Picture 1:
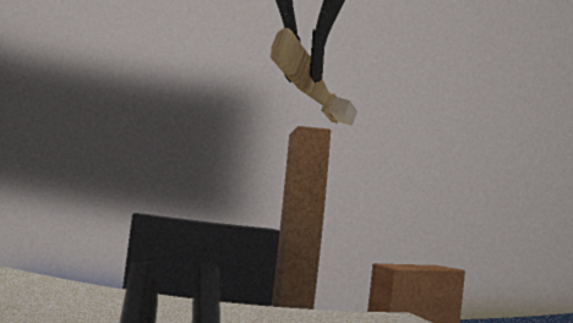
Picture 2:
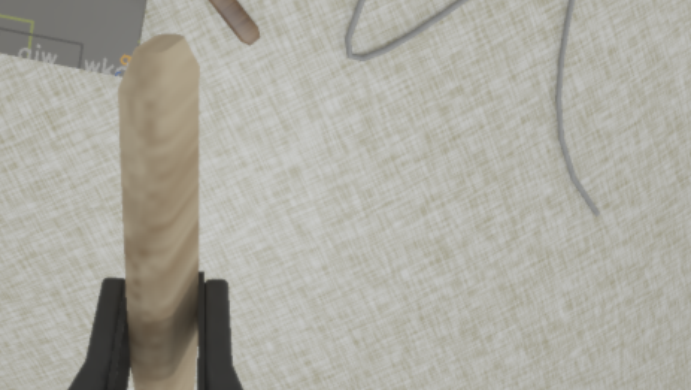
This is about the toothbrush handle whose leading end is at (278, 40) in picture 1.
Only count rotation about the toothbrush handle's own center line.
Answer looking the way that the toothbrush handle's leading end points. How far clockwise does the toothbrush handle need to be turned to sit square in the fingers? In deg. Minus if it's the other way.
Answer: +17
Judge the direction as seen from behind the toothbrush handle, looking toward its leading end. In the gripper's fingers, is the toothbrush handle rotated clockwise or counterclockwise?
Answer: counterclockwise
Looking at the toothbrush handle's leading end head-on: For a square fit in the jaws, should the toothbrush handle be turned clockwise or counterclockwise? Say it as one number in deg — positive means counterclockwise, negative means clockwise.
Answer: +17
